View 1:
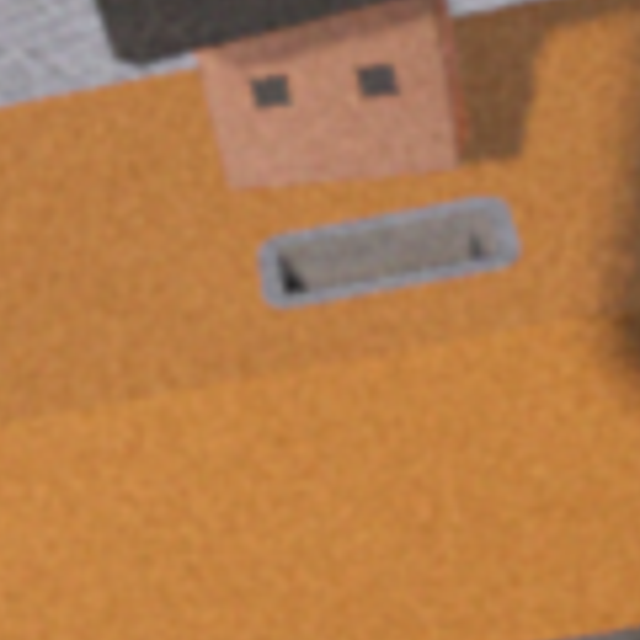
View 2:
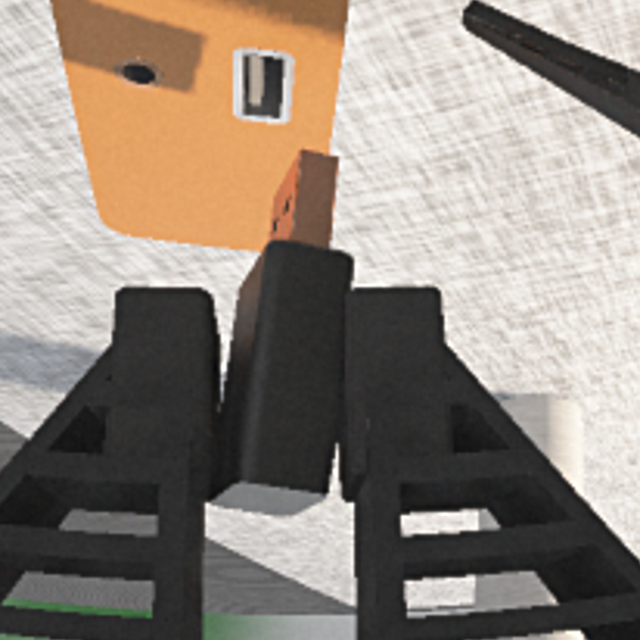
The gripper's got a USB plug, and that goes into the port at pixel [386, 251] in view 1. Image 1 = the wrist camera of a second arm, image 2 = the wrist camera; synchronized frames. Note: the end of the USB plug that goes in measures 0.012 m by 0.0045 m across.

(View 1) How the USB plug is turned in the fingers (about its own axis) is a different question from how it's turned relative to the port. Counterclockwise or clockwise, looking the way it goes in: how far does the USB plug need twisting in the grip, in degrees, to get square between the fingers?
counterclockwise, 14 degrees
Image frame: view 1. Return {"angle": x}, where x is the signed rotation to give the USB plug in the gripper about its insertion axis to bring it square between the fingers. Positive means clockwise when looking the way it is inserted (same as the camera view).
{"angle": -14}
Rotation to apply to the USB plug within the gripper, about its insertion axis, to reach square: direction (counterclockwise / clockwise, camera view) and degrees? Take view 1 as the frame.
counterclockwise, 14°
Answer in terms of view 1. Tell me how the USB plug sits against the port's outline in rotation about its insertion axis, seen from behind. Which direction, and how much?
Clockwise, 13 degrees
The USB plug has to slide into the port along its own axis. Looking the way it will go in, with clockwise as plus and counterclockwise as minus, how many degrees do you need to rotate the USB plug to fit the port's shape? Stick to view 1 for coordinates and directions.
-13°
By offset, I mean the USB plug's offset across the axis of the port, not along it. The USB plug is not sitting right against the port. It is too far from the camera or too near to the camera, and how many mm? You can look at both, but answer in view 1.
Too near to the camera, by 6 mm.
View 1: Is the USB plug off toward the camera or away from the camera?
toward the camera
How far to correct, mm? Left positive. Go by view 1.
-1 mm
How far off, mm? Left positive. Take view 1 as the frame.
1 mm
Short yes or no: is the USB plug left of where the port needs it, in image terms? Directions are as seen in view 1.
Yes
